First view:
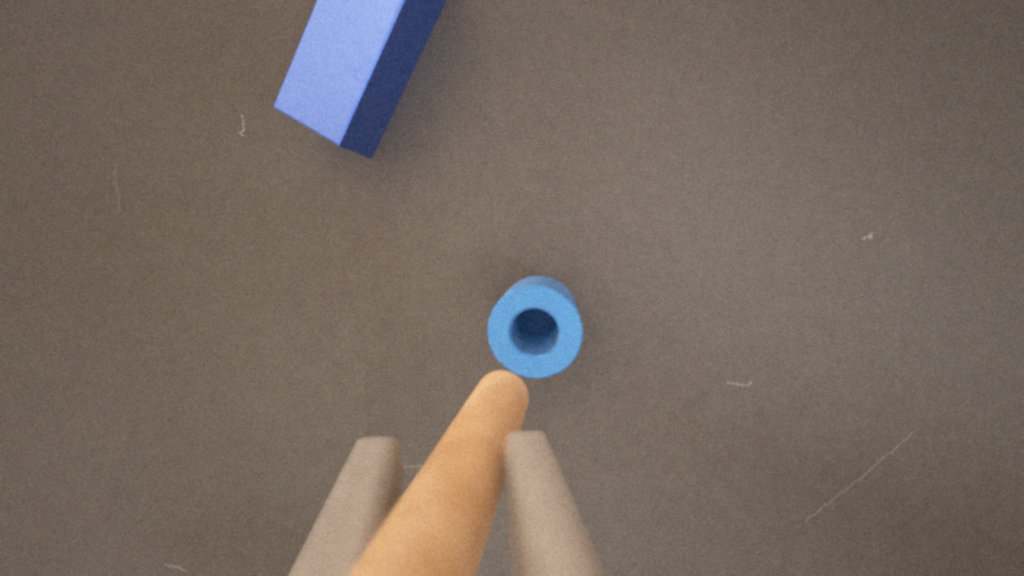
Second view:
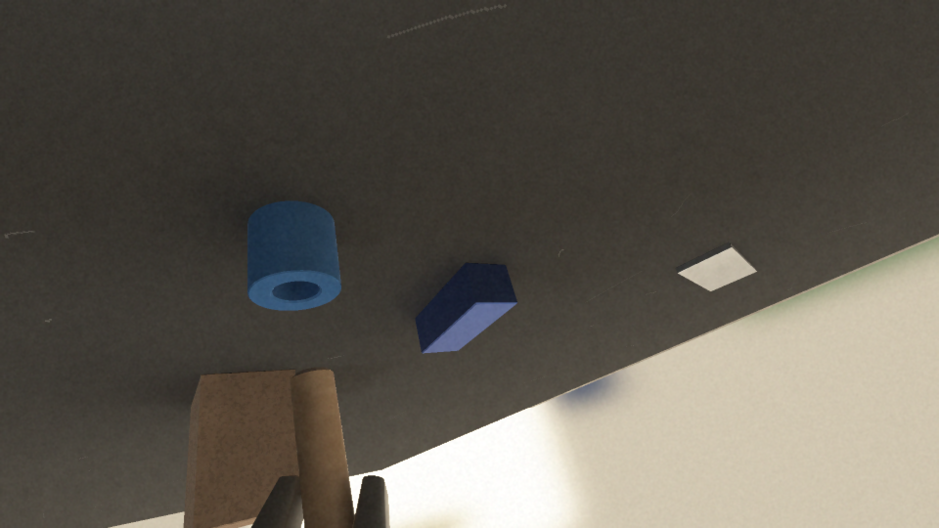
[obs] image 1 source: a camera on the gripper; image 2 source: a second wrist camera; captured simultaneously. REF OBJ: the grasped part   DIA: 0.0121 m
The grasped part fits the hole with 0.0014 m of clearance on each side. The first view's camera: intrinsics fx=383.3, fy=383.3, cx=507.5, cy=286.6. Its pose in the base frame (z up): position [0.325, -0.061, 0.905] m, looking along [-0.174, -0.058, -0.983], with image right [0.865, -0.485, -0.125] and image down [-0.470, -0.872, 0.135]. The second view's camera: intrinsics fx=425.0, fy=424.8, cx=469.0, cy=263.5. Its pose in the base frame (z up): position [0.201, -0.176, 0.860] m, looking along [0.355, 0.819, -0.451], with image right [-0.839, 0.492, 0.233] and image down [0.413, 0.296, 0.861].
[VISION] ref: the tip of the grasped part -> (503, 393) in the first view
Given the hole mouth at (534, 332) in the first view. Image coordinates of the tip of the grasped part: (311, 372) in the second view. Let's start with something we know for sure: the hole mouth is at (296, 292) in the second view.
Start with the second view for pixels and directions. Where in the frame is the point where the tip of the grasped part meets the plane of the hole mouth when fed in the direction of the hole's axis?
(305, 280)

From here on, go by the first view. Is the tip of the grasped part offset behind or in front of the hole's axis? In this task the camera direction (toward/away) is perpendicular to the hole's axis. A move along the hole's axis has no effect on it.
behind

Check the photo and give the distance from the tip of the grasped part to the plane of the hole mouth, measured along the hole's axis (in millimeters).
31

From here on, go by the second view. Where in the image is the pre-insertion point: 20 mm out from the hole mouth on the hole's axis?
(299, 349)

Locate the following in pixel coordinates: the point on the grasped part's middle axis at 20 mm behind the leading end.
(320, 444)

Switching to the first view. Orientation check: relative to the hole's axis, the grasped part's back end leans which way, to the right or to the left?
left

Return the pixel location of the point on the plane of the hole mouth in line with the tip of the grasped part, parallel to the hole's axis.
(516, 353)

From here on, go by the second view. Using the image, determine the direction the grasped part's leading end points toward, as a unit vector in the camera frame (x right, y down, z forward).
[-0.29, -0.85, 0.44]

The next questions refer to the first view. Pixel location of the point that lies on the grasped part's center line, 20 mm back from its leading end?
(482, 437)

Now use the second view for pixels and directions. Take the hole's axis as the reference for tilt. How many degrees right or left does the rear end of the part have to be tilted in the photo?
3° left.

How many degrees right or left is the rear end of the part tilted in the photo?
3° right.
